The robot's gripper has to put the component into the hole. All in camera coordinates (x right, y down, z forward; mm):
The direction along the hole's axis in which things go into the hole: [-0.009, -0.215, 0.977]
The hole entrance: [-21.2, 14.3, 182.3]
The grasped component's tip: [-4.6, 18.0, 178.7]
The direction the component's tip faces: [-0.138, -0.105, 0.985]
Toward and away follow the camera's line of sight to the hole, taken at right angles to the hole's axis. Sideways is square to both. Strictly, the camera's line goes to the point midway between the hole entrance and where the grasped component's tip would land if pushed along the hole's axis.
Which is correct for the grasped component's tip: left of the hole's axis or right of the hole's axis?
Right

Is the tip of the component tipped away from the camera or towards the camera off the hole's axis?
Away

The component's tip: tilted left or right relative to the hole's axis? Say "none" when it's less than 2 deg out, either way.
Left
